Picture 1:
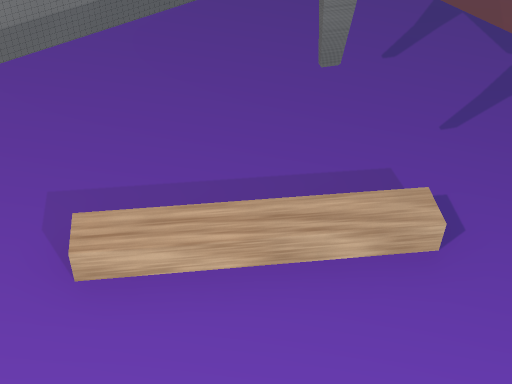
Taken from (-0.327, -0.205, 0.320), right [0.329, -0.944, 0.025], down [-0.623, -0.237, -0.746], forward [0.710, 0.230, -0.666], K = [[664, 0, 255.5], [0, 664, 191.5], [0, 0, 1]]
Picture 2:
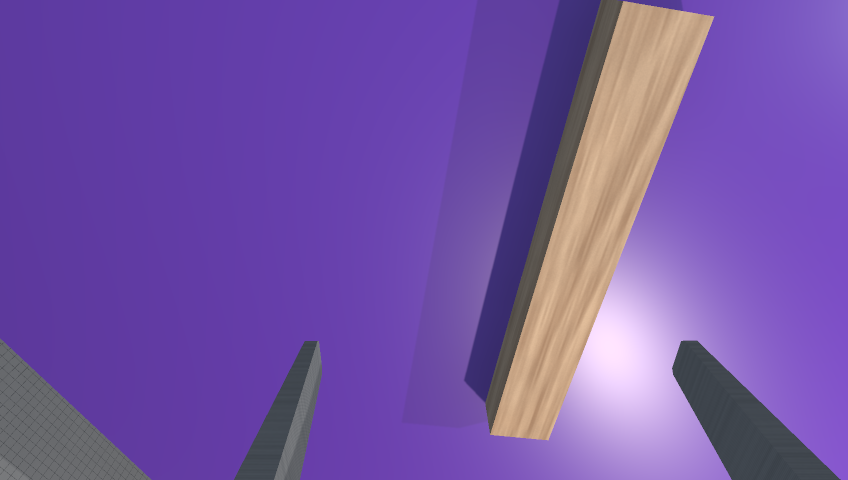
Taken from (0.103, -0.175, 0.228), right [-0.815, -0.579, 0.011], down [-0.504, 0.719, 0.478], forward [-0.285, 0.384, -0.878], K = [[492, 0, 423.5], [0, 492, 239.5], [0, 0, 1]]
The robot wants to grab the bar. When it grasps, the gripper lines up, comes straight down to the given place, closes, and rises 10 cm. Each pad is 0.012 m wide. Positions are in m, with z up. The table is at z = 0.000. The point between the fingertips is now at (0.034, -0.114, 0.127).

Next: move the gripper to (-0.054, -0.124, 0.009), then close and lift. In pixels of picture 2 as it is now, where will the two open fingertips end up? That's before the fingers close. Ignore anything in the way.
(517, 260) and (699, 260)

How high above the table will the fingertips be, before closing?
0.009 m

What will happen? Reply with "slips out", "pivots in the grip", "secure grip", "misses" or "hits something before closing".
secure grip

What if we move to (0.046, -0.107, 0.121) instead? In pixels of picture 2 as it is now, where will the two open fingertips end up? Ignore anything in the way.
(275, 333) and (618, 333)

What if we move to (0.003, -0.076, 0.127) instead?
(346, 474) and (648, 473)

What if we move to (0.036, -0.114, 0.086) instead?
(335, 267) and (615, 268)
